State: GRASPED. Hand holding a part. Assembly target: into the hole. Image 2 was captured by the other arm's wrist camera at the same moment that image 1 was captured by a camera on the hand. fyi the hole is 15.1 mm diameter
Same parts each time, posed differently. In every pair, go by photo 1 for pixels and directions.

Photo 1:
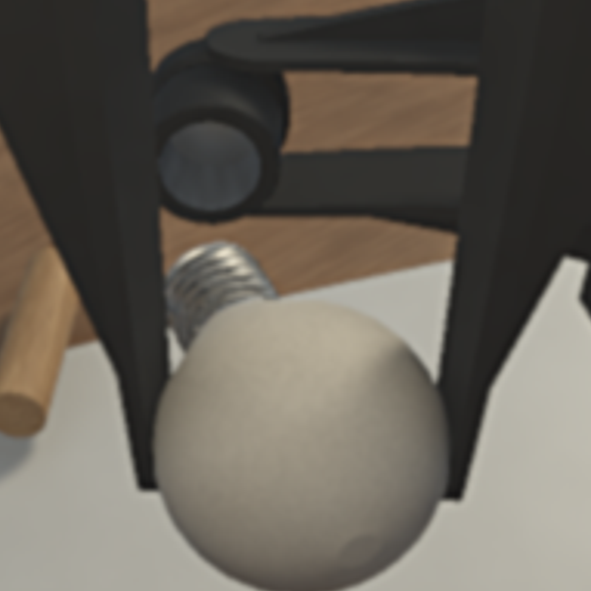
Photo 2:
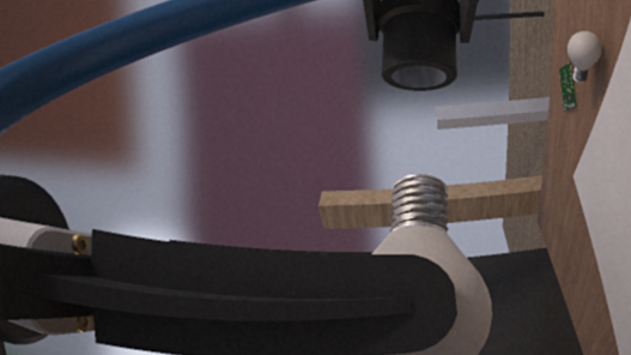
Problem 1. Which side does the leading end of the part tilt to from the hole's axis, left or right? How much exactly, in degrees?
left, 20 degrees

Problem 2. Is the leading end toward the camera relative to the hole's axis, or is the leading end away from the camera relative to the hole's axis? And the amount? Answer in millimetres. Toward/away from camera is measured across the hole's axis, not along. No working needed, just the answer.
away, 0.4 mm

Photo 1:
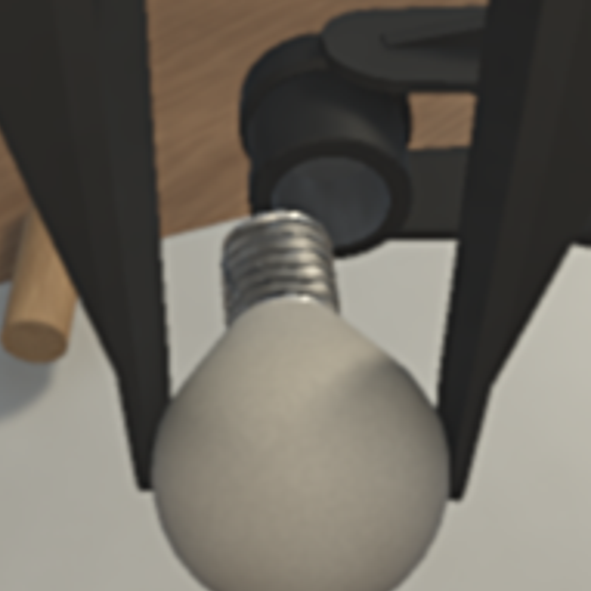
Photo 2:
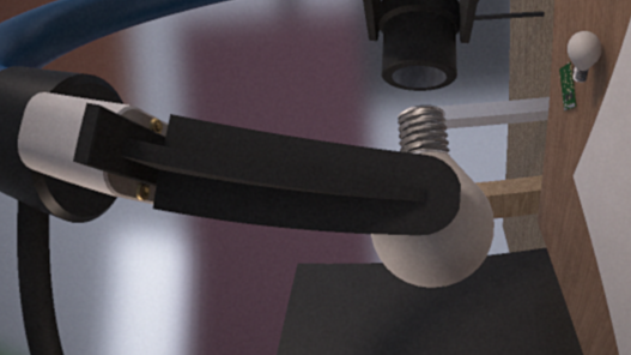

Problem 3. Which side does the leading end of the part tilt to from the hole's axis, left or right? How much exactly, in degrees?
left, 4 degrees

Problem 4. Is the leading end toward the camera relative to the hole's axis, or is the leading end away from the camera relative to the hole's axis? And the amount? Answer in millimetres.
toward, 0.2 mm

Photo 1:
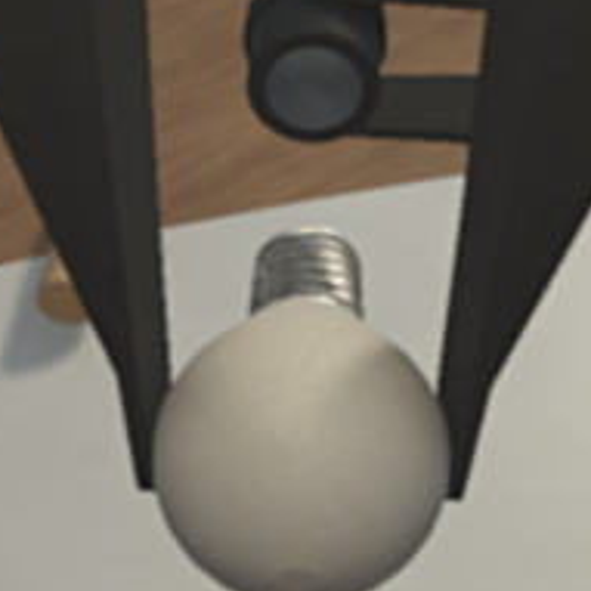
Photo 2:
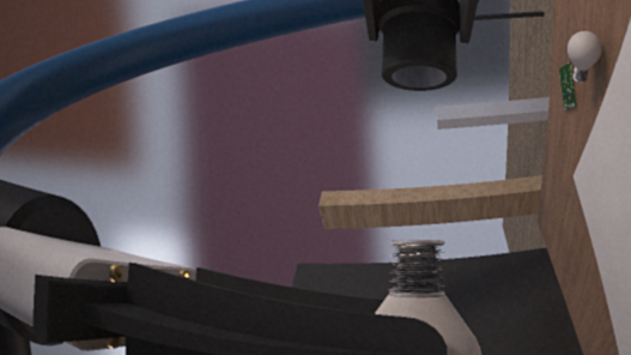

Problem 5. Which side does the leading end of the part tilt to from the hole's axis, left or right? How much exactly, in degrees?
0 degrees

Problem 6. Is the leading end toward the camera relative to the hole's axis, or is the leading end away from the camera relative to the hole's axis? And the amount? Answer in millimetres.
0.0 mm
